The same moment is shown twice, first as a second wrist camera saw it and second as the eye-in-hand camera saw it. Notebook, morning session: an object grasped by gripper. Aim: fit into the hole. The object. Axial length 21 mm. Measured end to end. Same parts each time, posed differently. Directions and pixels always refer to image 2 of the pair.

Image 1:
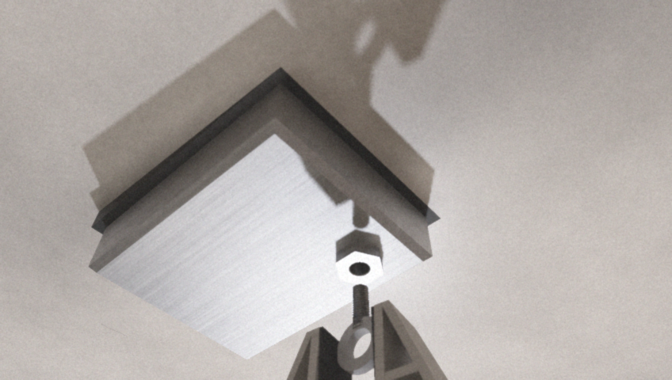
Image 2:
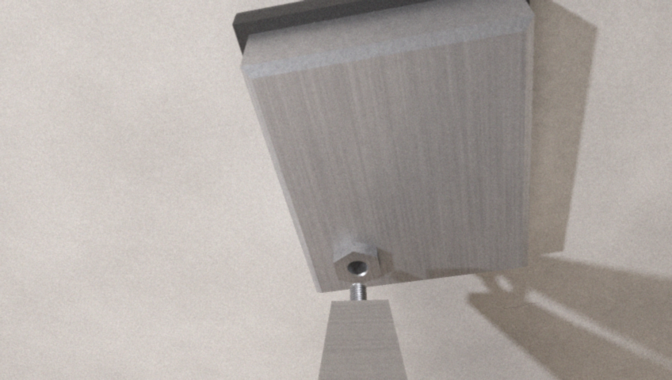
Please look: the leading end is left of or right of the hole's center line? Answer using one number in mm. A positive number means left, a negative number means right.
0.0
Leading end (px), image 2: (358, 288)
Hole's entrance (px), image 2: (357, 268)
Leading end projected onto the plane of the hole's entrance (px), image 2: (357, 268)

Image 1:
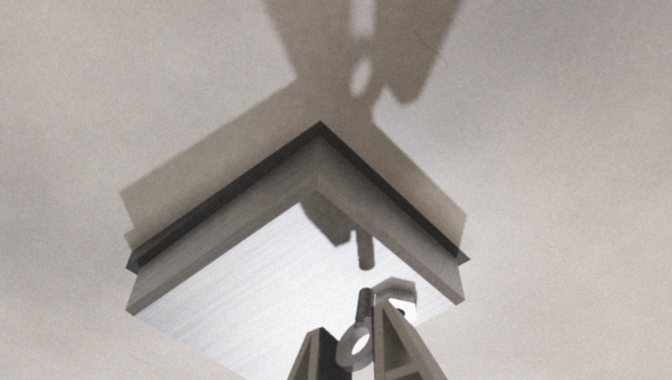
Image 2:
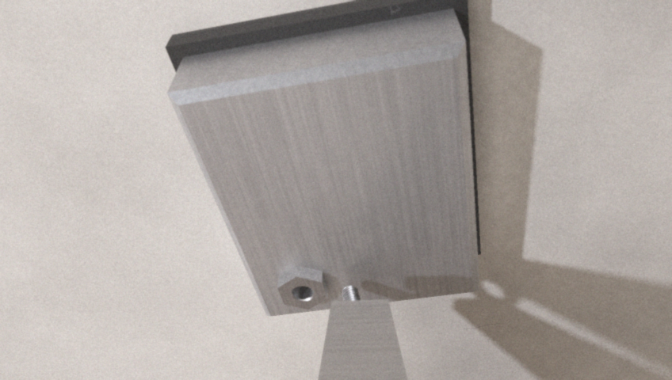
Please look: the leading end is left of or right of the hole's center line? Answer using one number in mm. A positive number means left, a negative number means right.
-11.0
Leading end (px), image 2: (349, 290)
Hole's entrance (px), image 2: (302, 293)
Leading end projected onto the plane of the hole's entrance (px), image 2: (349, 289)

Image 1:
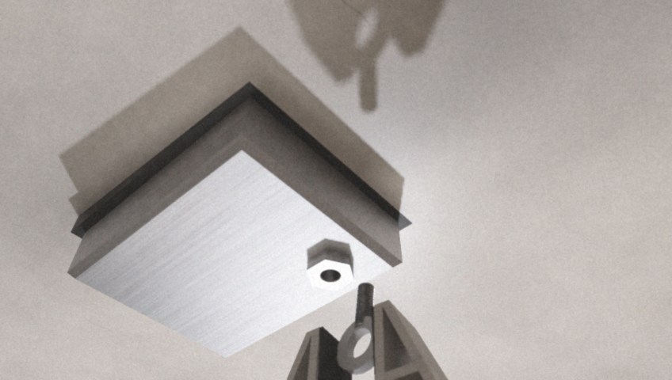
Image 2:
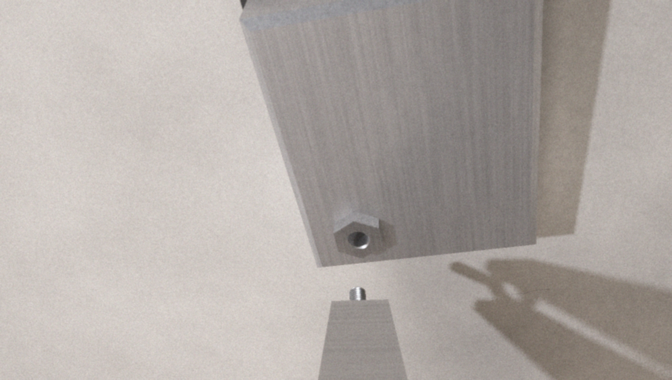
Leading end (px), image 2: (357, 292)
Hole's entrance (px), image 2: (358, 240)
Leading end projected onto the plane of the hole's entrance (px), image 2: (357, 269)

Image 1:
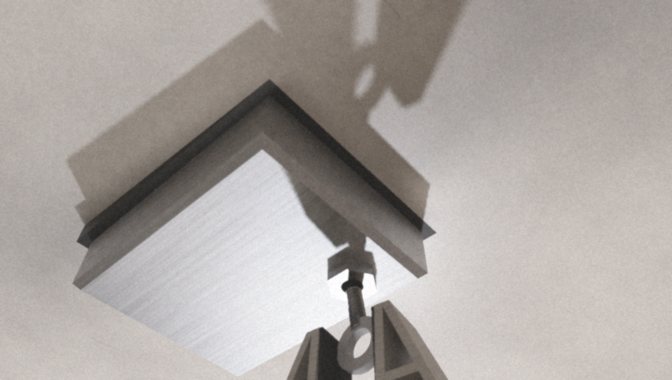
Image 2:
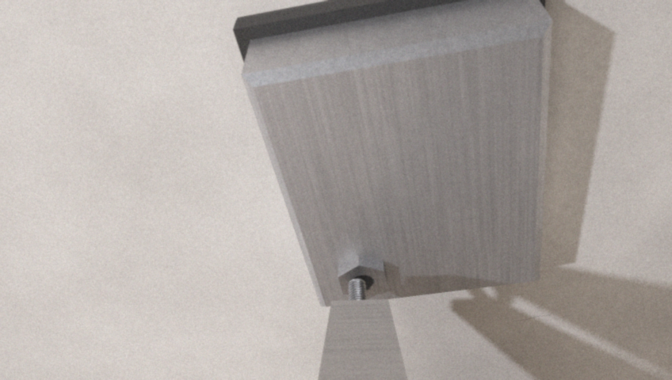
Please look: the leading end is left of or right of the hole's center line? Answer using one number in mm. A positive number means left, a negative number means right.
1.4
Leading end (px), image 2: (356, 283)
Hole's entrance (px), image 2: (363, 282)
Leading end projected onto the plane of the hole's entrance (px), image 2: (356, 281)

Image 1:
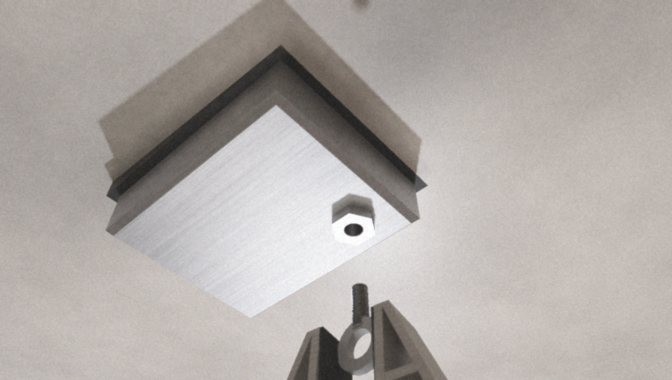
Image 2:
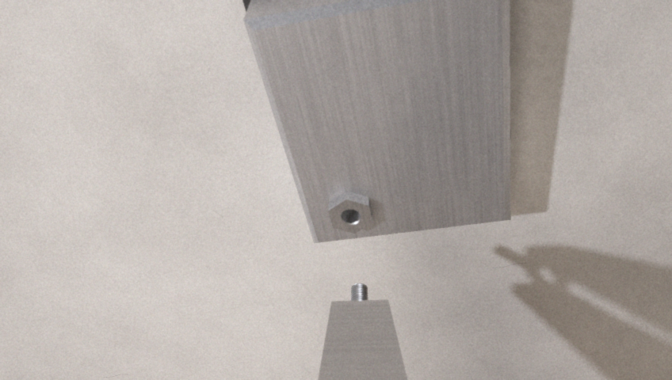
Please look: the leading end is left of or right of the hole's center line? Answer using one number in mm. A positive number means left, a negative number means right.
-2.3
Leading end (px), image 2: (359, 288)
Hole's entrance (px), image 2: (350, 217)
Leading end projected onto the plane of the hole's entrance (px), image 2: (359, 223)
